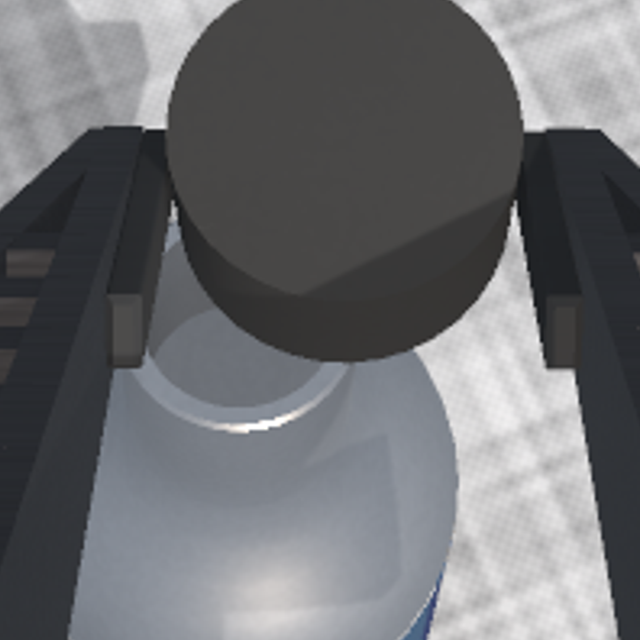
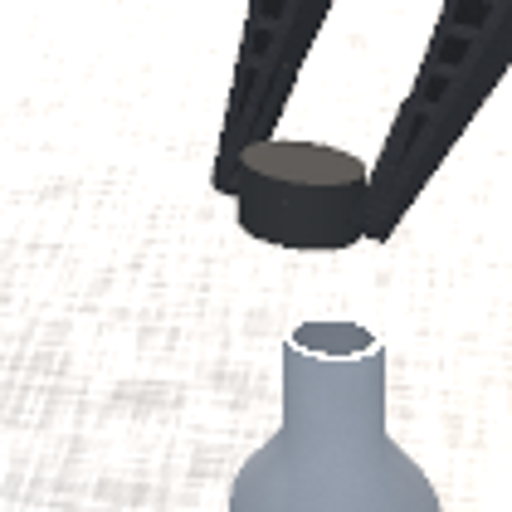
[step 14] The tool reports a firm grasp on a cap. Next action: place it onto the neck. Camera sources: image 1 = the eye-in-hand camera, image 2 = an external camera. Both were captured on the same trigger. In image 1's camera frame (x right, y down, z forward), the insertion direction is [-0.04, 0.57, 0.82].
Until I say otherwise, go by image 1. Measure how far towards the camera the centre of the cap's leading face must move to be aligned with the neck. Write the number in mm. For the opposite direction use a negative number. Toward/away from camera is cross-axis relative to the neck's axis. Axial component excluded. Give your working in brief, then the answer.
Image 1: bottom at (344, 200), neck at (239, 312)
Image 2: bottom at (298, 227), neck at (333, 337)
Let g be the gap along the axis, d the offset away from image 1's camera, and s the offset to the right in image 1
s ≈ 7.3 mm
In image 1 it looks 7.8 mm out along the axis: 0.39 g + 0.92 d - 0.04 s = 7.8
In image 2 it looks 20.3 mm out along the axis: 0.89 g - 0.39 d + 0.22 s = 20.3
Solving: g = 21.0 mm, d = -0.1 mm
Final answer: -0.1
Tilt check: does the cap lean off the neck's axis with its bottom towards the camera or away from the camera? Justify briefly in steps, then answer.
Bottom at (344, 200)
10 mm back along its center line: (344, 148)
If it were straight, that would be at (350, 136)
The difference has a component of 11.9 px towards the camera
At about 13.23 px/mm, that's 11.9 / 13.23 = 0.9 mm
Its tail end leans asin(0.9 / 10) = 5° that way, so its bottom points away from the camera
Final answer: away
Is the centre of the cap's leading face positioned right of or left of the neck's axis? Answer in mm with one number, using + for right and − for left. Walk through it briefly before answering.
Bottom at (344, 200), neck at (239, 312)
Gap along the axis ≈ 20.8 mm
Pushed straight on, it lands at (332, 317)
Its miss has a component of 93.6 px right
Scale that way ≈ 12.77 px/mm
Offset = 93.6 / 12.77 = 7.3 mm
Final answer: 7.3
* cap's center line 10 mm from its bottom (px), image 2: (302, 179)
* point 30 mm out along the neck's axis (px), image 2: (331, 193)
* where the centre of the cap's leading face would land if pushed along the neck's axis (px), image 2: (299, 326)
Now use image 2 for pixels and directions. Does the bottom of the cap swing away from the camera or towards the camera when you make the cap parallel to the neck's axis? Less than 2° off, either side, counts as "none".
away
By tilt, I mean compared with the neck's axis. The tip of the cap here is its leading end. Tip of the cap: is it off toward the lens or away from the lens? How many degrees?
Toward the lens, 3°
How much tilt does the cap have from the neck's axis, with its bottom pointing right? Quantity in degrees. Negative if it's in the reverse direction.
-5
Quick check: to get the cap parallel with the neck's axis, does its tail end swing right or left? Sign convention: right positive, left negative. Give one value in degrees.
-5
